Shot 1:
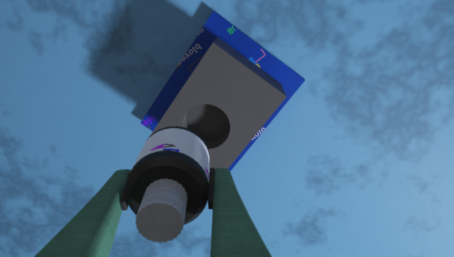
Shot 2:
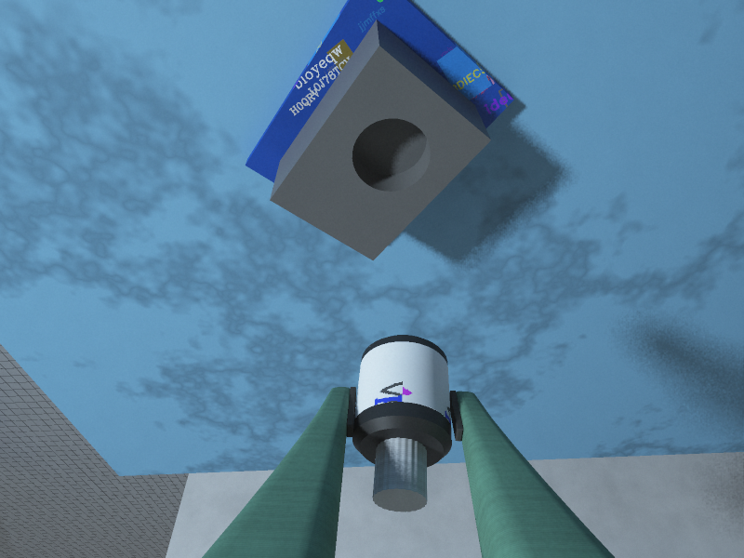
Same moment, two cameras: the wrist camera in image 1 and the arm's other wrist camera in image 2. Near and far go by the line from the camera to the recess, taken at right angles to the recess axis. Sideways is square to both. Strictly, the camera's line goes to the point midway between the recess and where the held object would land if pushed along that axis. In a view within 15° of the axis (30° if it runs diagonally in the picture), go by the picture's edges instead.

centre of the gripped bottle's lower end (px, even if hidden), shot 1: (176,155)
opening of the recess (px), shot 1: (206,127)
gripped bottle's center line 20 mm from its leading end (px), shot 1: (169,182)
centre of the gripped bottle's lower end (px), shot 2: (404,358)
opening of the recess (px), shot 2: (391,157)
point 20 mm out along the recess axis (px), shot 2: (394,183)
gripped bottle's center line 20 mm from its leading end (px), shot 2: (402,420)
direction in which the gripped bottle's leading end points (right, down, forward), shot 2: [0.07, -0.68, 0.73]
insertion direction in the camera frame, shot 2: [-0.02, -0.68, 0.73]
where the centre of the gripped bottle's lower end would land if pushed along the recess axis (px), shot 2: (390,201)
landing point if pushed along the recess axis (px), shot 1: (204,96)
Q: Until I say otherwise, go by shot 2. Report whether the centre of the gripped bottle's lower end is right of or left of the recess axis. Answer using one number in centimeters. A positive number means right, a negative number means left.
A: -0.21
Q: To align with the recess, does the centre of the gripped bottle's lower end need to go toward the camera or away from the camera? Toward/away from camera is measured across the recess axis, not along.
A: toward
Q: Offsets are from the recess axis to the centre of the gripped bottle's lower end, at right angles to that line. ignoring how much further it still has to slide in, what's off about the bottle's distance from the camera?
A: it's too far
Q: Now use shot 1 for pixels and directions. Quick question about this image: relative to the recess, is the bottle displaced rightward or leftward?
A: It's displaced leftward.
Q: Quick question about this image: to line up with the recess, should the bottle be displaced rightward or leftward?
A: It should be displaced rightward.
